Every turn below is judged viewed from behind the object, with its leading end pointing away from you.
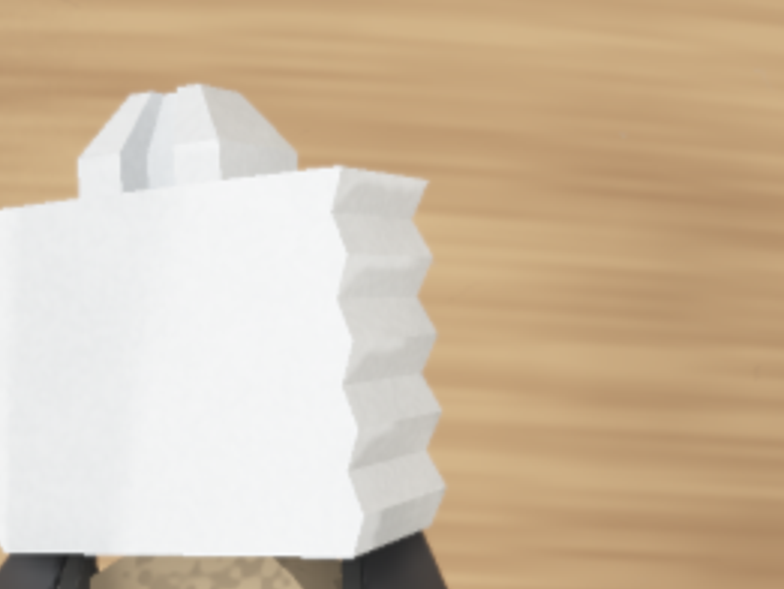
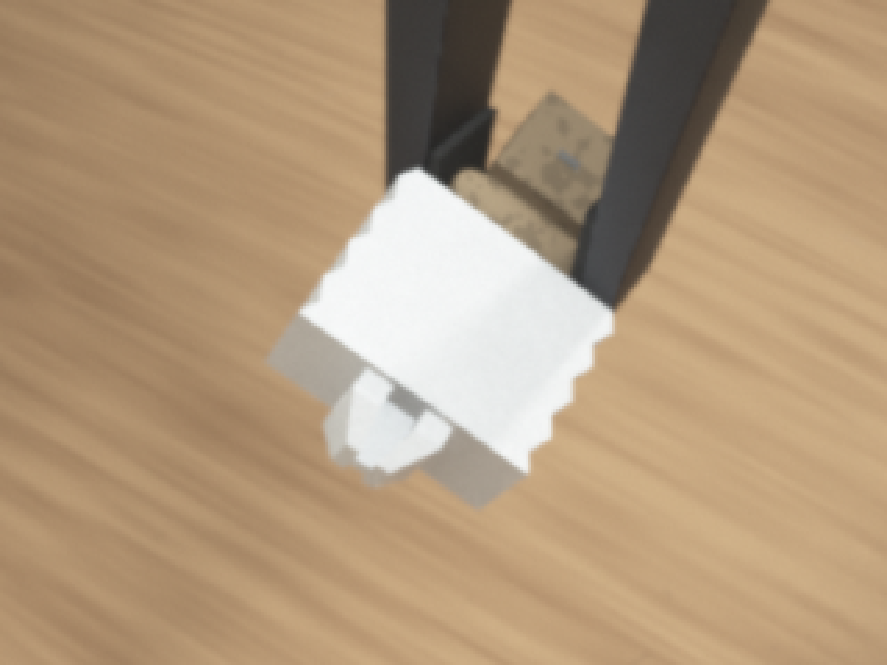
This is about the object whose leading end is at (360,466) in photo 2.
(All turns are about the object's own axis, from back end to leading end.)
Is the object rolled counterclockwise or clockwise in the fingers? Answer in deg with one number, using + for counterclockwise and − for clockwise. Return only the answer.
25.0
